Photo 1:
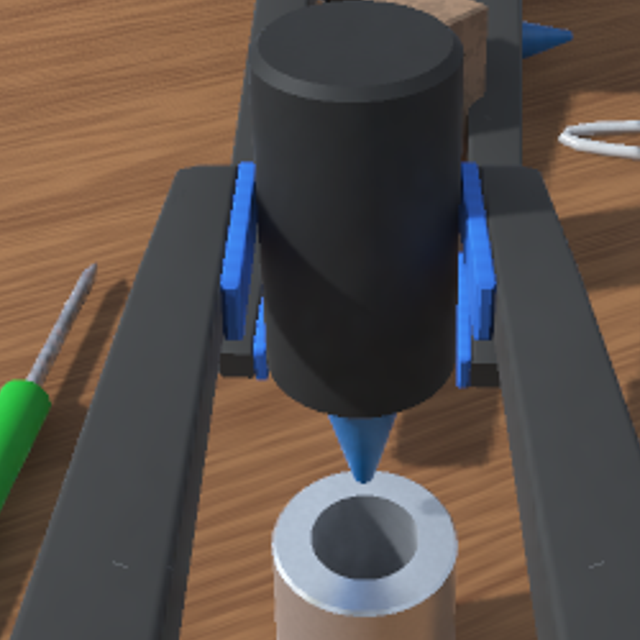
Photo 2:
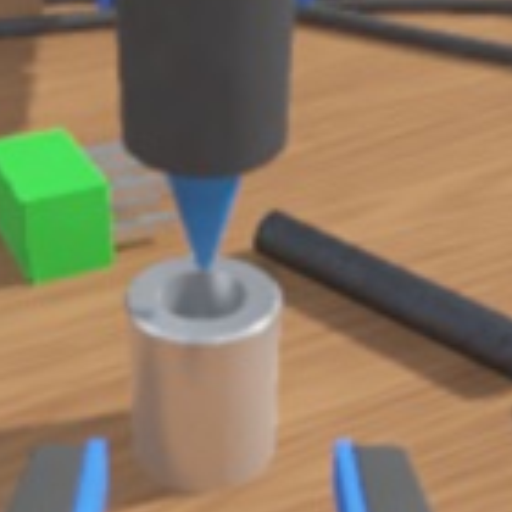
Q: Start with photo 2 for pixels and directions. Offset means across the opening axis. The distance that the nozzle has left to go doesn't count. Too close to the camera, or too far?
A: Too close.
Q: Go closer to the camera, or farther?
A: Farther.
